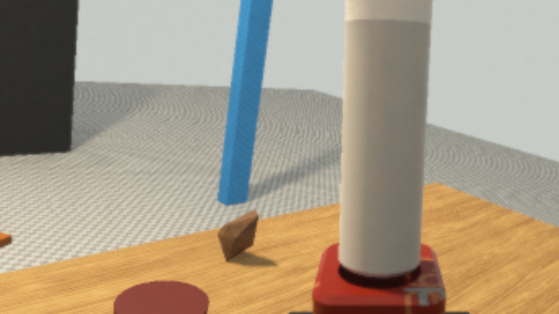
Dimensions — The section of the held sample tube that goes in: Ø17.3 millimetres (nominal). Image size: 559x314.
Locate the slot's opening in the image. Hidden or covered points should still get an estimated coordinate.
(379, 269)
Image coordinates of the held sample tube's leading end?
(379, 263)
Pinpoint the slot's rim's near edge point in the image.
(379, 289)
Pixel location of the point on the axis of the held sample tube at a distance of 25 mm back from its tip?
(383, 147)
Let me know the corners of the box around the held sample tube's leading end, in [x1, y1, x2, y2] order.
[342, 251, 415, 277]
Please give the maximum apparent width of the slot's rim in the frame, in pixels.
84
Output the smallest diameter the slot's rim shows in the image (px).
37
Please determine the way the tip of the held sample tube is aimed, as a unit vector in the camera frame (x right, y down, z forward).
[-0.04, 0.99, 0.14]
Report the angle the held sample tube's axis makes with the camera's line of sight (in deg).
70
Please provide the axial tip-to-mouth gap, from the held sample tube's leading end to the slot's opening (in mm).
1.5
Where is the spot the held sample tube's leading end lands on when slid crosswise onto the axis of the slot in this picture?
(379, 262)
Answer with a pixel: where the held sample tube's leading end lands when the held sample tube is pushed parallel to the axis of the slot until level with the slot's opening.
(379, 269)
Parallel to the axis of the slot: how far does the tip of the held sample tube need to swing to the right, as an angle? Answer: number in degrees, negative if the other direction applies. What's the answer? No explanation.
2
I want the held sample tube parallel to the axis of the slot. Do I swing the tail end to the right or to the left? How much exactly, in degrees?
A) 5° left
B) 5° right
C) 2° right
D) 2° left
D
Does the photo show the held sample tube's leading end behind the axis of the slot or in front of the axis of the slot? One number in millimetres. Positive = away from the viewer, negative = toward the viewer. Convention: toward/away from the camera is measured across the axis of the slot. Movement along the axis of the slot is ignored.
-0.3
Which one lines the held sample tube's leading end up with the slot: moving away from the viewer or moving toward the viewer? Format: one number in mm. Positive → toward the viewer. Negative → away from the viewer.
-0.3
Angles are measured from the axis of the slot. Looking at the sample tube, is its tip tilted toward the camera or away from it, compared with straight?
toward
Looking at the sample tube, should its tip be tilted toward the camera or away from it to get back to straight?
away
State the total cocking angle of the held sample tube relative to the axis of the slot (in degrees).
5
